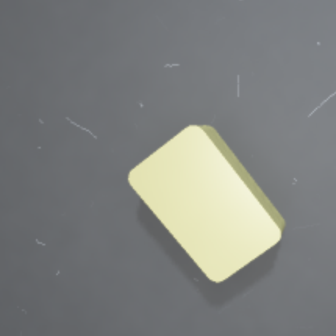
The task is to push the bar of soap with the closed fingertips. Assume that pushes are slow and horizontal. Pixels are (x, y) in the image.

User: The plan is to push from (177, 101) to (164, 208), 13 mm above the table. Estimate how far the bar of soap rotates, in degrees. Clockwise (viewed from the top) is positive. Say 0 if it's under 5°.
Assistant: -28
